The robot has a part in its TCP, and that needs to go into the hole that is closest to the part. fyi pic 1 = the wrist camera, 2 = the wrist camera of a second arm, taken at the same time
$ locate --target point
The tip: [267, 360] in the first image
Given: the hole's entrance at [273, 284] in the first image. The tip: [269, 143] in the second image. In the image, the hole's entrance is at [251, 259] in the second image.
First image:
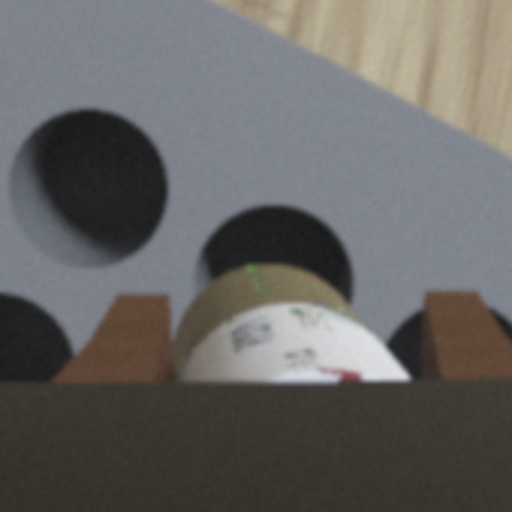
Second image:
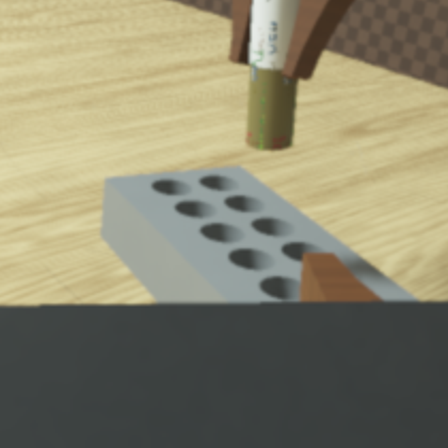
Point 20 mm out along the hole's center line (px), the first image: [271, 321]
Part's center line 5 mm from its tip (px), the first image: [271, 371]
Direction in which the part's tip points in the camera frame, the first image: [-0.06, -0.14, 0.99]
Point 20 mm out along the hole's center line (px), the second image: [260, 202]
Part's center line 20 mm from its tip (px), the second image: [273, 79]
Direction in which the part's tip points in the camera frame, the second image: [0.01, 0.88, 0.48]
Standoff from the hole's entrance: 39.8 mm
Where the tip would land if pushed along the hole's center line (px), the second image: [250, 259]
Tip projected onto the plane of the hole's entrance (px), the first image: [274, 276]
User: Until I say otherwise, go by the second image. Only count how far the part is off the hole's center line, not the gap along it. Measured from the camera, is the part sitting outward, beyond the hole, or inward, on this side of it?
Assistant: Inward
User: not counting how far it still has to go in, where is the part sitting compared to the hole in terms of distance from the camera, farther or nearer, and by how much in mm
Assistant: nearer, 0.6 mm
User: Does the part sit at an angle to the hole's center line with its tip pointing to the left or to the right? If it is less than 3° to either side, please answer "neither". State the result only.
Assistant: Right
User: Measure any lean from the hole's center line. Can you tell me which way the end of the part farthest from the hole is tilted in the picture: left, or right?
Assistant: Left
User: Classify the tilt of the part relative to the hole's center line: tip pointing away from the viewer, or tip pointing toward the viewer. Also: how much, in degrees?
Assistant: 1° away
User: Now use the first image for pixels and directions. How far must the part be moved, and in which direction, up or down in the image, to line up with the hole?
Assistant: 0.7 mm down
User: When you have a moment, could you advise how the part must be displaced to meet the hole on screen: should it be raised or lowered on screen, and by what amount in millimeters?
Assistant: Lowered, 0.7 mm
